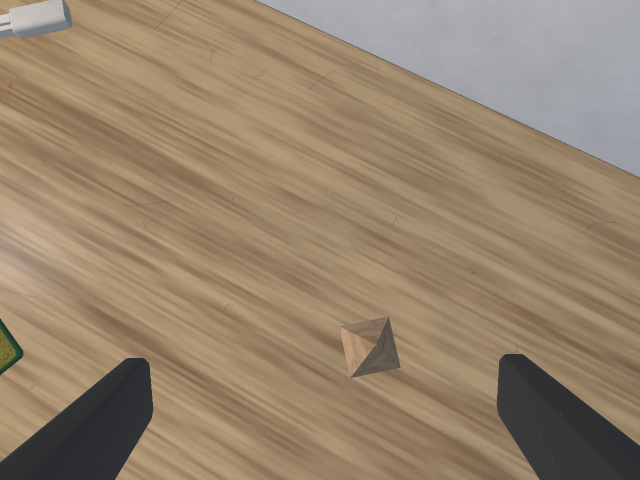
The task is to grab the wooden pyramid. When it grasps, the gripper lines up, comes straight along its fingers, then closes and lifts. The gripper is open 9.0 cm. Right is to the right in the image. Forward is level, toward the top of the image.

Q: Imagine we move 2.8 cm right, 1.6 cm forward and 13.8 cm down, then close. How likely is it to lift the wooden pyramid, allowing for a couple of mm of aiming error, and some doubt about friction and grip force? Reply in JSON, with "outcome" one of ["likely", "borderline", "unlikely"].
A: {"outcome": "likely"}
